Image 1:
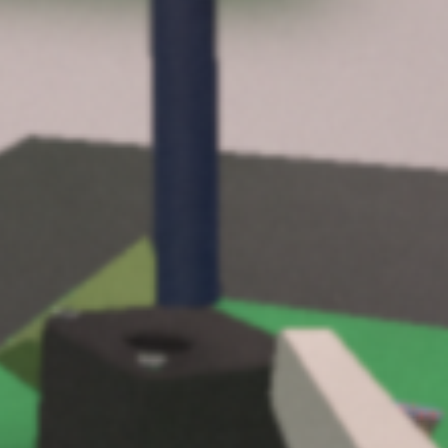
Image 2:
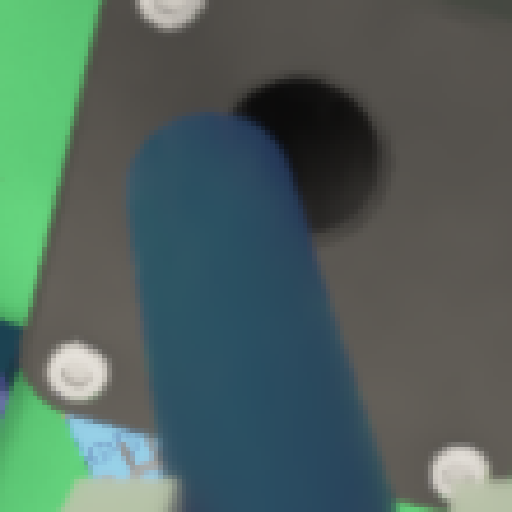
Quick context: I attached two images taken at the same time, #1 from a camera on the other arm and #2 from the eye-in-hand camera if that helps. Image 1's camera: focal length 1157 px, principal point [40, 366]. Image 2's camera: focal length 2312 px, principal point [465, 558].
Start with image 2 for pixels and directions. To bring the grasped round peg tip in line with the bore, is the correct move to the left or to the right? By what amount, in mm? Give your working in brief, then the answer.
Leading end at [208, 193], bore at [299, 160]
Gap along the axis ≈ 10.1 mm
Pushed straight in, it lands at [218, 154]
Its miss has a component of 80.7 px to the left
Scale that way ≈ 11.75 px/mm
Offset = 80.7 / 11.75 = 6.9 mm
=> 6.9 mm right
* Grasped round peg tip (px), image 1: [187, 302]
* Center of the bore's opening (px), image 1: [159, 340]
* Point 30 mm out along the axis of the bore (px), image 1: [172, 201]
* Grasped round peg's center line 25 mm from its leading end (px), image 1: [186, 180]
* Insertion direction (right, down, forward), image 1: [-0.06, 0.95, 0.31]
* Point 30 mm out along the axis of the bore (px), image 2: [281, 287]
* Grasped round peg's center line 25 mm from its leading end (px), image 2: [234, 309]
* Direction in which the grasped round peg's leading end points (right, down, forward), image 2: [-0.17, -0.47, 0.86]
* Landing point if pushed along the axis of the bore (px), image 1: [183, 349]

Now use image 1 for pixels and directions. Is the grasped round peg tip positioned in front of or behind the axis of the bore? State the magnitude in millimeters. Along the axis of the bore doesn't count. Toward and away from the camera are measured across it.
4.7 mm in front
